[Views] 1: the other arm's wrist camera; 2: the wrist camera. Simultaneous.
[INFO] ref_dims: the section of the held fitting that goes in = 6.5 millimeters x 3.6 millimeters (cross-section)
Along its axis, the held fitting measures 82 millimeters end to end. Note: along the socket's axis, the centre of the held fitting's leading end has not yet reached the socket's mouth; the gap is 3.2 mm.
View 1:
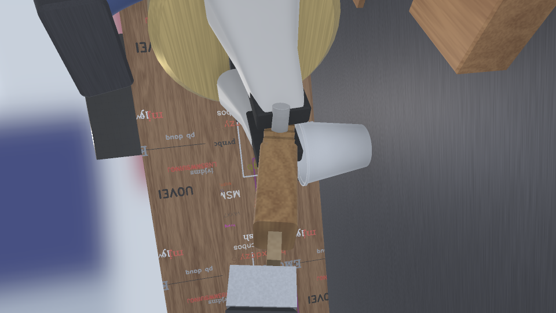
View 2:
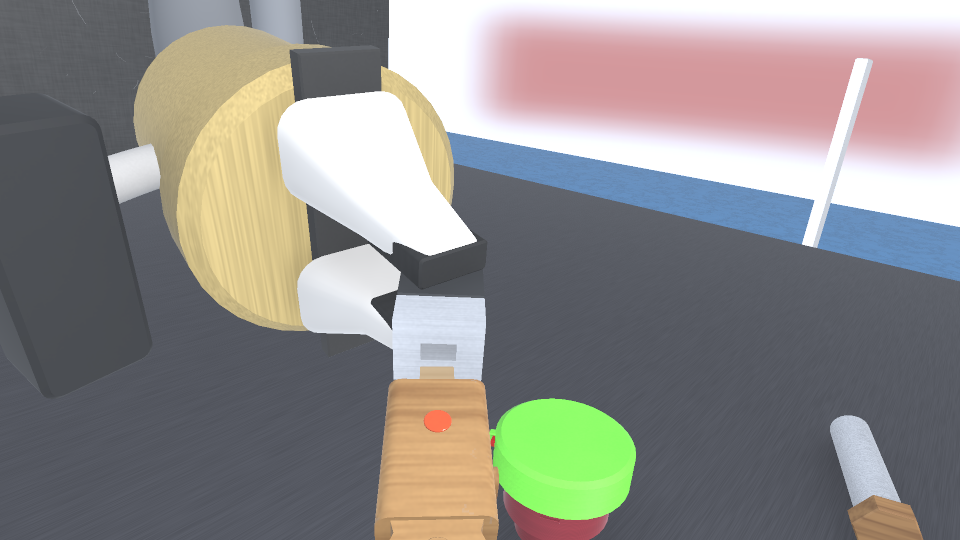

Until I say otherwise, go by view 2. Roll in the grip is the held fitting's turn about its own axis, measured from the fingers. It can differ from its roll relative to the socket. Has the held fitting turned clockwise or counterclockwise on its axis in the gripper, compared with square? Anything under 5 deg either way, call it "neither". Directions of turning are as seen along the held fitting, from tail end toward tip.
neither
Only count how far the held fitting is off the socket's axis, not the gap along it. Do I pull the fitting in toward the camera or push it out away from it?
Pull it in toward the camera, 2.6 mm.
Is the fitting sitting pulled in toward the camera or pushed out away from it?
Pushed out away from the camera, 2.6 mm.
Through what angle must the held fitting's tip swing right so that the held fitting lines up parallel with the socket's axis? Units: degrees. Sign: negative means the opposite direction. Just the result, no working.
2
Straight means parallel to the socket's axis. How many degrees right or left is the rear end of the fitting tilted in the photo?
2° right.
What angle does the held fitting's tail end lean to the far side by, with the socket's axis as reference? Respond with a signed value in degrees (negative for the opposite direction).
1
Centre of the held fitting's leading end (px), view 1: (273, 264)
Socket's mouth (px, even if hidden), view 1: (262, 277)
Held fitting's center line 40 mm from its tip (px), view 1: (278, 146)
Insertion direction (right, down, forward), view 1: [-0.01, 0.80, -0.60]
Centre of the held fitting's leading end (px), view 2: (436, 373)
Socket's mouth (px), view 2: (438, 352)
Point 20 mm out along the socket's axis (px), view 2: (433, 429)
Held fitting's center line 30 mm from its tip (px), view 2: (436, 512)
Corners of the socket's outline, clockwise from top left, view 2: (420, 343), (456, 344), (455, 360), (420, 359)
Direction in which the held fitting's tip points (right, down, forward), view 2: [-0.06, -0.54, 0.84]
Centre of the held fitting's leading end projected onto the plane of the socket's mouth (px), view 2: (437, 362)
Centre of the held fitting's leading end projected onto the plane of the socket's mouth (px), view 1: (273, 277)
